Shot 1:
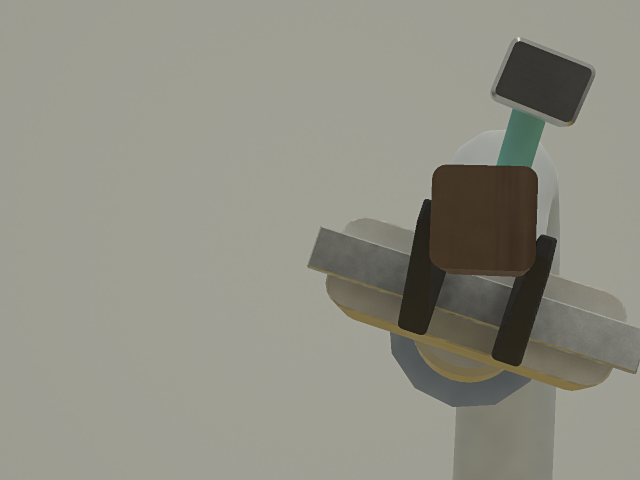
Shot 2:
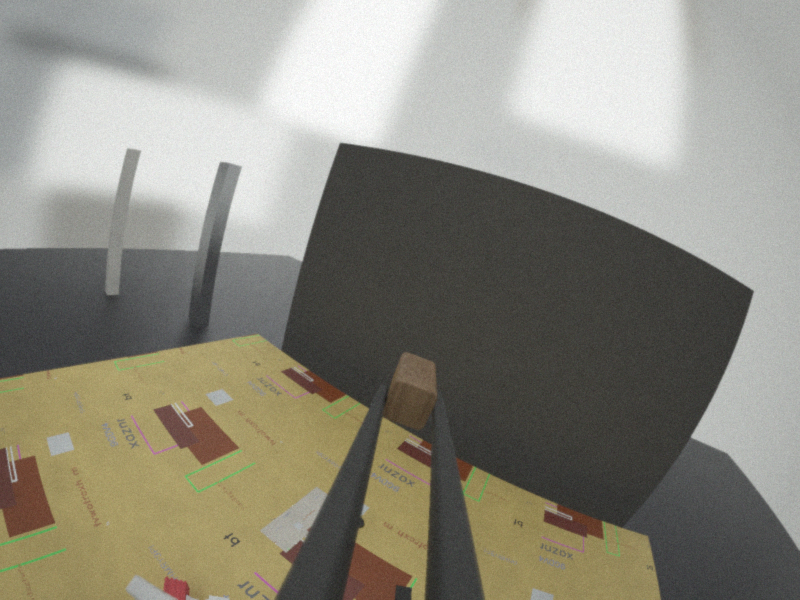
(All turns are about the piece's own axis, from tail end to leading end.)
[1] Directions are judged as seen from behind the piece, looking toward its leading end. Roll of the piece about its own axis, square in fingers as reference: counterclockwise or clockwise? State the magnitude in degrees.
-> Clockwise, 16°

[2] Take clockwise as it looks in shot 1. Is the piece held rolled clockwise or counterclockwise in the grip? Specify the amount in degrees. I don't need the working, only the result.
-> Counterclockwise, 16°

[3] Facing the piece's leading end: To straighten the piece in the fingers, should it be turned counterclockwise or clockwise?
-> Clockwise

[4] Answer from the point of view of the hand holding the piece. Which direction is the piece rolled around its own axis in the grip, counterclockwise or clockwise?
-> Clockwise
